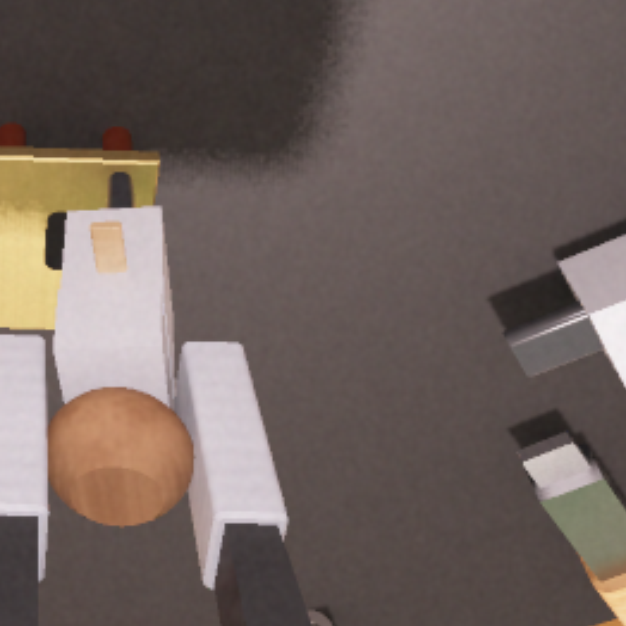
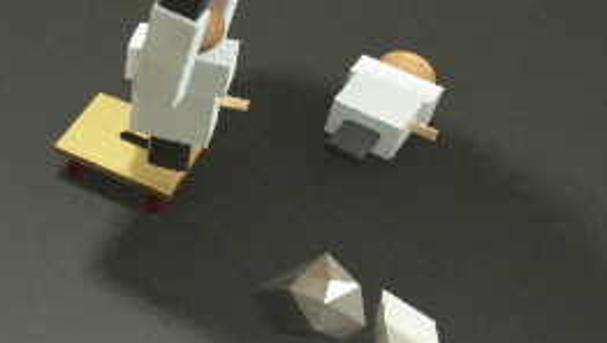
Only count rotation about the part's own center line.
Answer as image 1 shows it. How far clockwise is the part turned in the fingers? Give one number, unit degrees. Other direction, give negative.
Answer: -11
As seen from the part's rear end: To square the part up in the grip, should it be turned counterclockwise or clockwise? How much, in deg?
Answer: Clockwise, 11°
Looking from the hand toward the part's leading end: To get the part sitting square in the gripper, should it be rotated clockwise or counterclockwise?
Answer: Clockwise
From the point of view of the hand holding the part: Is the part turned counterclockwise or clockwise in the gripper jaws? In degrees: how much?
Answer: Counterclockwise, 11°
